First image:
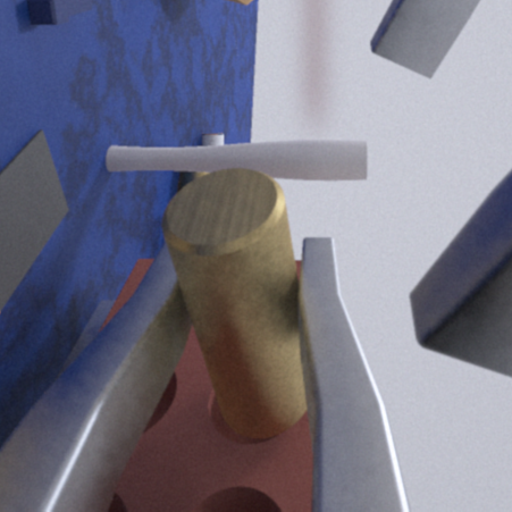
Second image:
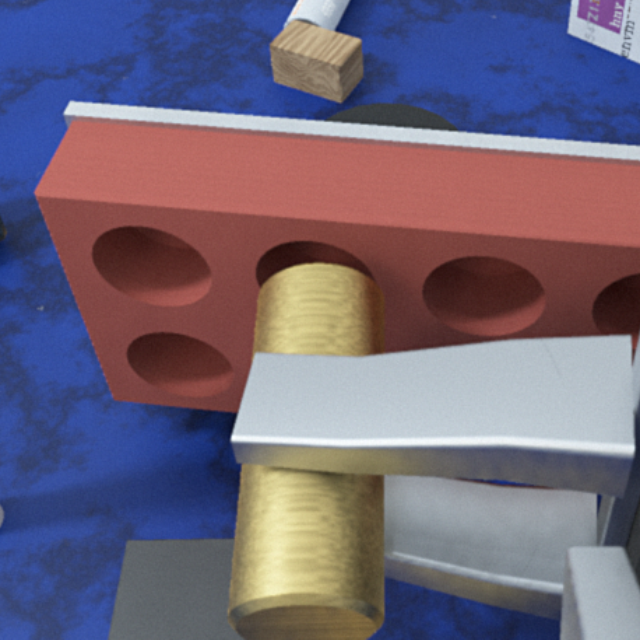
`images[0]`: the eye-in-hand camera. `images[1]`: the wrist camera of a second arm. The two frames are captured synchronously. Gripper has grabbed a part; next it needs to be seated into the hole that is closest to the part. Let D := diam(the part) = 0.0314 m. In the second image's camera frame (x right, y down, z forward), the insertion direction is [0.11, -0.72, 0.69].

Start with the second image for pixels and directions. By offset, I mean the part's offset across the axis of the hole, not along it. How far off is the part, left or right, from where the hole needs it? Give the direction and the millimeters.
2.4 mm right

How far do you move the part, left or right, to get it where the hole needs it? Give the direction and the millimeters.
2.4 mm left

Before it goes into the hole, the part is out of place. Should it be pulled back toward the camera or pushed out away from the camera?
Pushed out

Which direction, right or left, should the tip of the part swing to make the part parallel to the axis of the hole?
right

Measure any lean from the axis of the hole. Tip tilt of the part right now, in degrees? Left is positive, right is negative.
+9°

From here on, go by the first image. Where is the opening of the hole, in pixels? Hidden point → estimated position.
(255, 396)

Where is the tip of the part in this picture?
(267, 389)

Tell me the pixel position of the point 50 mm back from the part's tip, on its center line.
(242, 285)

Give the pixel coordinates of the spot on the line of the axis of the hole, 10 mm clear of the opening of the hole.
(254, 375)

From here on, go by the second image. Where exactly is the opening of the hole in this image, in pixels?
(315, 282)

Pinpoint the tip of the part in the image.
(322, 296)

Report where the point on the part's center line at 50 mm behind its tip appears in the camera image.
(313, 484)

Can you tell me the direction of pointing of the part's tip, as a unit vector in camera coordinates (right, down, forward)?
[-0.03, -0.77, 0.63]

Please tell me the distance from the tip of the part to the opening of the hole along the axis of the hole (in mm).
8.3 mm

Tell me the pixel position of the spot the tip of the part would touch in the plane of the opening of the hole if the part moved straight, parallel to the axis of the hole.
(328, 271)

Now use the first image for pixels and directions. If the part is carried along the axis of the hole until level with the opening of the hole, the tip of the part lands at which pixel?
(268, 406)

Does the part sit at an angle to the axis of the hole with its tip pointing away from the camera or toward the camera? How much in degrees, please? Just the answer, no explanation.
away, 7°

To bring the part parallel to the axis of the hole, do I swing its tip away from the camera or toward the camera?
toward

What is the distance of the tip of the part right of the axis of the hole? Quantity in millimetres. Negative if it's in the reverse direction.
4.0

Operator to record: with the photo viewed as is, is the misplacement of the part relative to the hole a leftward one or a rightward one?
Rightward
